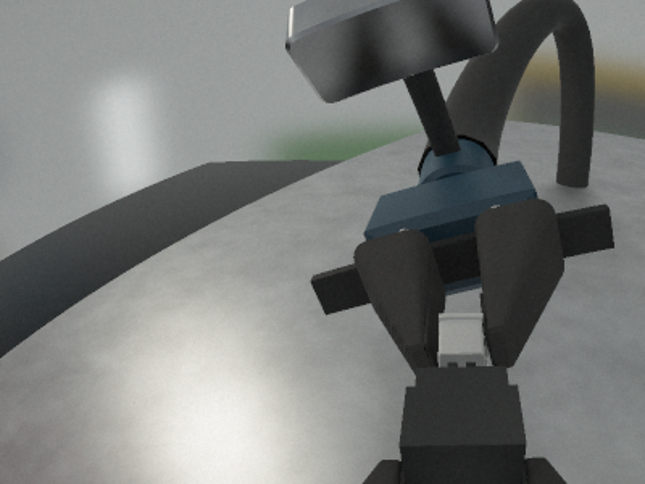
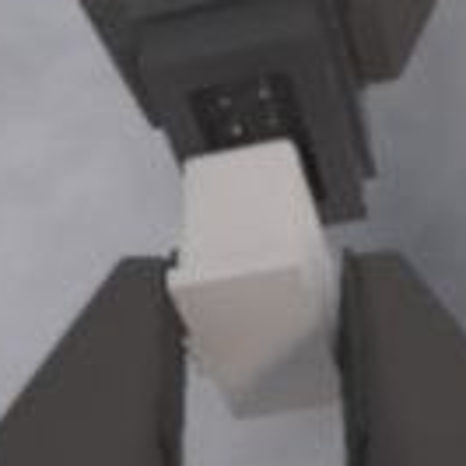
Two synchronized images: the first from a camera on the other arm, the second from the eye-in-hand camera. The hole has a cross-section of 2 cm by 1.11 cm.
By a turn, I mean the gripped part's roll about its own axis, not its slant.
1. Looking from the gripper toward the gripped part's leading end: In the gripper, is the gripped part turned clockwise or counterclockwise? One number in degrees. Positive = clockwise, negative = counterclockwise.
-14
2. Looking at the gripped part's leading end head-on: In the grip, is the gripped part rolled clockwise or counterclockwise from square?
Clockwise
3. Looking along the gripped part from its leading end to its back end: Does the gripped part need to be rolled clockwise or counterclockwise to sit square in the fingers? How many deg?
Counterclockwise, 14°
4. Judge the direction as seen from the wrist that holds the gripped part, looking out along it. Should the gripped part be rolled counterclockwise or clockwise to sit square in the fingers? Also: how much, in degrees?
Clockwise, 14°
